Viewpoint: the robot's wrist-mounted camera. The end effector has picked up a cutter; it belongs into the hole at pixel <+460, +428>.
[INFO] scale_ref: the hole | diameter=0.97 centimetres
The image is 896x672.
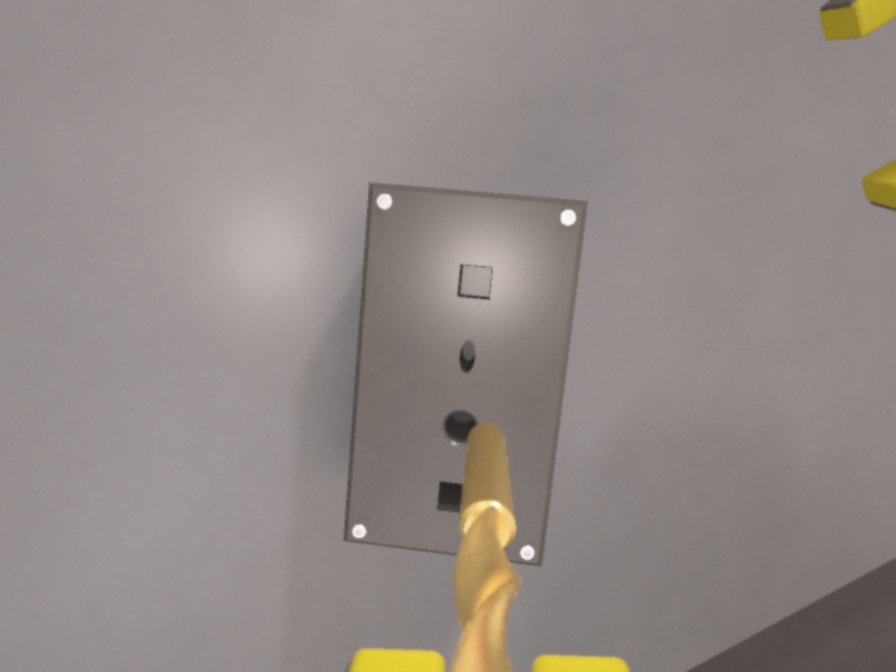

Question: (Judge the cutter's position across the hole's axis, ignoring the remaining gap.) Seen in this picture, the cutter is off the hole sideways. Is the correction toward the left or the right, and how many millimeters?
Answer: Toward the left, 6.8 mm
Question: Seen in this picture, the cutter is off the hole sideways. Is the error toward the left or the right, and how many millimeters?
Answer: Toward the right, 6.8 mm
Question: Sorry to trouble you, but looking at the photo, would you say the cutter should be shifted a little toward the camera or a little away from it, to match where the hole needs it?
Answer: away
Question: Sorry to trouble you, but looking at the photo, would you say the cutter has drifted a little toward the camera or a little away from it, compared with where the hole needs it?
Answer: toward
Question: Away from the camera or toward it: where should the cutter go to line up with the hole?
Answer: Away from it
